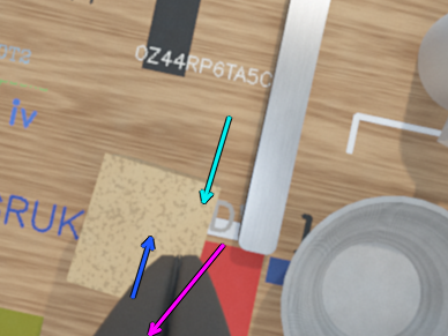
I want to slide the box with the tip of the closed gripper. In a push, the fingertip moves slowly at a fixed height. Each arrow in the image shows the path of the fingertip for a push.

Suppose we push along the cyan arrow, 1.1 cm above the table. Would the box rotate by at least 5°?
Yes.
